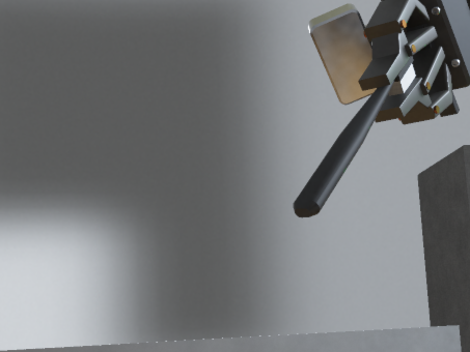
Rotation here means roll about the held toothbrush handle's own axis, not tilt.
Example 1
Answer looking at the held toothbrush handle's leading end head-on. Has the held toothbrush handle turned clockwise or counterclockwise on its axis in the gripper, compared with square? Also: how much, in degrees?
7° clockwise
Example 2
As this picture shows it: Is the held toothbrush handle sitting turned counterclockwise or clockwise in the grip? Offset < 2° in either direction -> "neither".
clockwise
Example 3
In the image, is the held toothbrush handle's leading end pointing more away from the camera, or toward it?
toward
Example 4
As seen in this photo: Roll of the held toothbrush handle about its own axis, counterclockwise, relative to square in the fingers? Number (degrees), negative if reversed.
-7
